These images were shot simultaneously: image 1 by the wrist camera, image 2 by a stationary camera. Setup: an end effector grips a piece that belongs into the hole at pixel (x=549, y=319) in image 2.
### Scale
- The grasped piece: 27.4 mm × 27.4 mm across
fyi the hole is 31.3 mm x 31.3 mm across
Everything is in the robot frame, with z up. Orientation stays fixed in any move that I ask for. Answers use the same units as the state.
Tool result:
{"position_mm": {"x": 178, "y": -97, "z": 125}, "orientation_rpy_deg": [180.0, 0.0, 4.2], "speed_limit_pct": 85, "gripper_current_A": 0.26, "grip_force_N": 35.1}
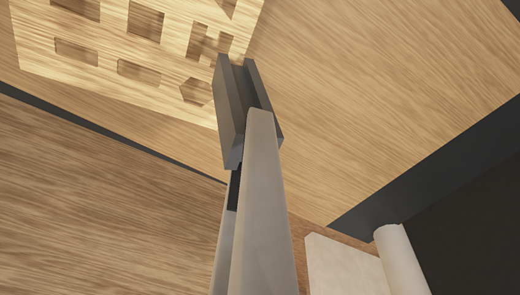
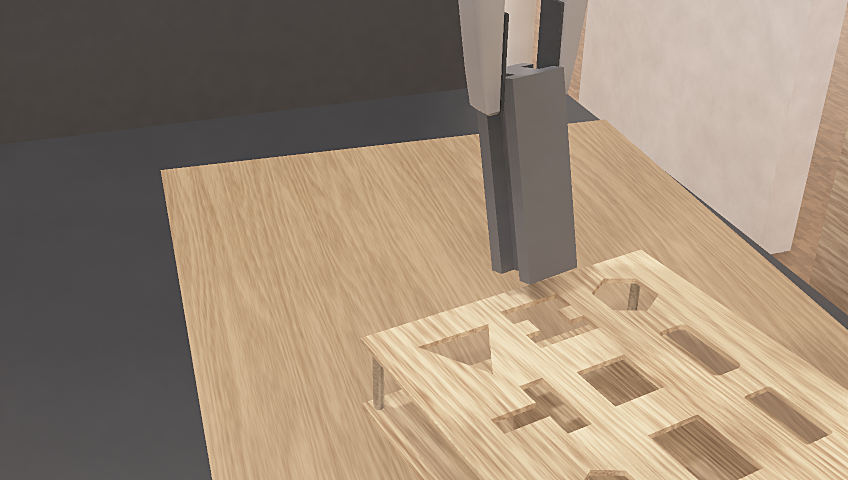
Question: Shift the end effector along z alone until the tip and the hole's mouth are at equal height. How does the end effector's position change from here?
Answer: {"x": 0, "y": 0, "z": -12}

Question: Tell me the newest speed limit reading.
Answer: 85%
